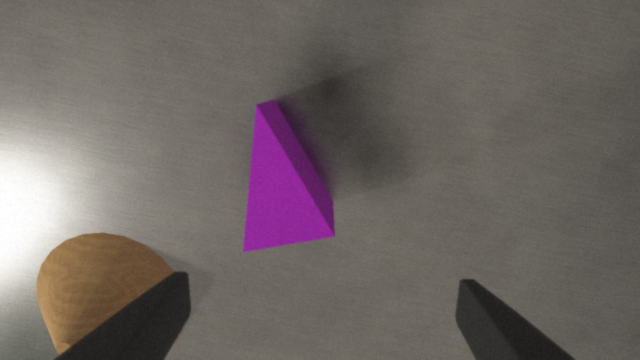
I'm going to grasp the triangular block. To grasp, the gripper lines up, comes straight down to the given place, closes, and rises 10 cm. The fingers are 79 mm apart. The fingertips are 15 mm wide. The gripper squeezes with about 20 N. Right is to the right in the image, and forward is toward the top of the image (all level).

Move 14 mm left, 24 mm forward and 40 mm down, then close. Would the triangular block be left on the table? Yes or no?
No

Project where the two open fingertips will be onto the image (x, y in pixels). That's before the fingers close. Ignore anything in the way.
(185, 179) and (389, 183)

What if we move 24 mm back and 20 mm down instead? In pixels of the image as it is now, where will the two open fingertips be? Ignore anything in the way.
(215, 319) and (432, 325)

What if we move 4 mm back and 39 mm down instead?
(226, 245) and (422, 250)

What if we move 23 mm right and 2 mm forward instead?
(268, 286) and (539, 293)

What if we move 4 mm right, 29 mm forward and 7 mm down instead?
(203, 192) and (472, 198)

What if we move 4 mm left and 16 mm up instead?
(153, 325) and (464, 333)

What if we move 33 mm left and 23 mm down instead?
(121, 254) and (340, 260)

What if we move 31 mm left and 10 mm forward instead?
(79, 259) and (350, 266)

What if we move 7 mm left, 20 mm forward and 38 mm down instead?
(203, 190) and (409, 195)
